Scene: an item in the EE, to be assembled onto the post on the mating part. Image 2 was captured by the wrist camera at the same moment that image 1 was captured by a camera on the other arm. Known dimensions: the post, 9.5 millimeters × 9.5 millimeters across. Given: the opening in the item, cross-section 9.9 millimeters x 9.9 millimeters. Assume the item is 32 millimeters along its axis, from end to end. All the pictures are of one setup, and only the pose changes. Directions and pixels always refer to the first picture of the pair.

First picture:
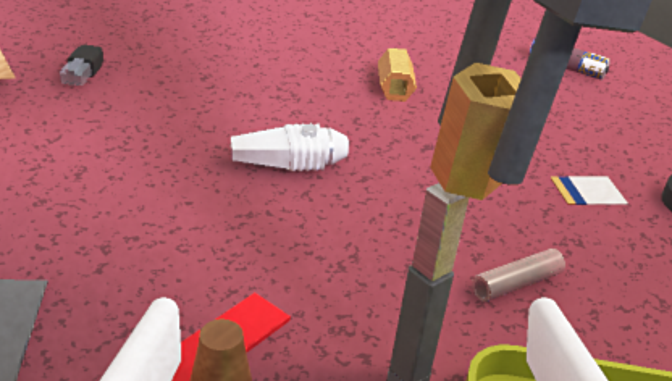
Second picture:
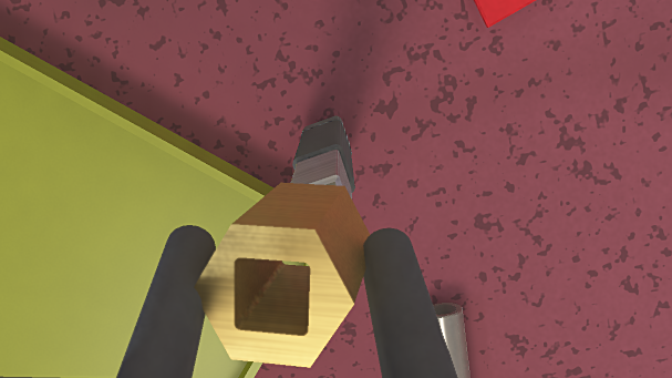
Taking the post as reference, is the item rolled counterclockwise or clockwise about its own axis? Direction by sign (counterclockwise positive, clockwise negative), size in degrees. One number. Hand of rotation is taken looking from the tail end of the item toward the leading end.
-21
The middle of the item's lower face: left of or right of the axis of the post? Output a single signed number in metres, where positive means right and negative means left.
0.0040

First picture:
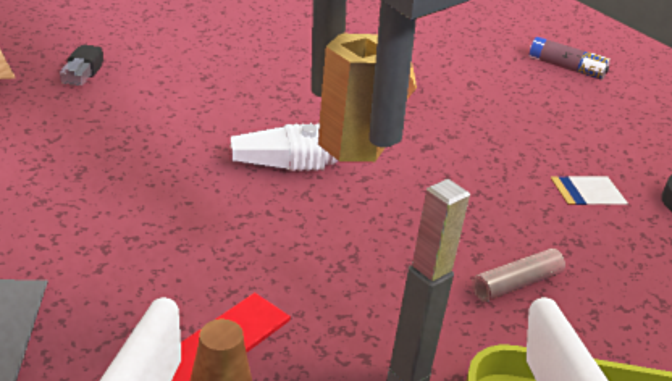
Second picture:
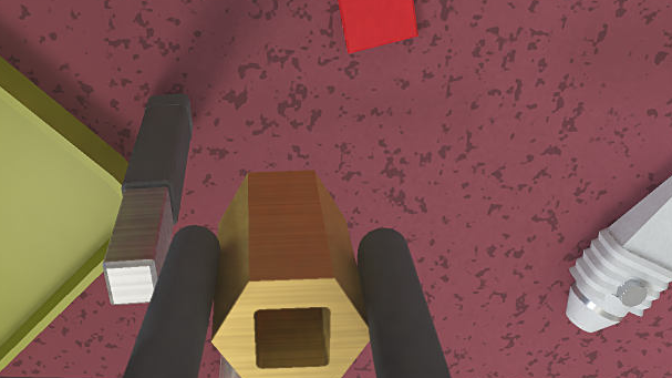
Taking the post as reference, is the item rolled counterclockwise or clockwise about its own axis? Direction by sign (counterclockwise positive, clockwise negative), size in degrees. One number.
-2
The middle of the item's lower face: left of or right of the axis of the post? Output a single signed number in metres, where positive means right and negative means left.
-0.0301
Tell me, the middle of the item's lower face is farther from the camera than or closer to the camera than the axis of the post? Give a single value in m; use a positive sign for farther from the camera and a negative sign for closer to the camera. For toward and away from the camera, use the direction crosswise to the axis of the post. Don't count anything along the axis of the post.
0.0082
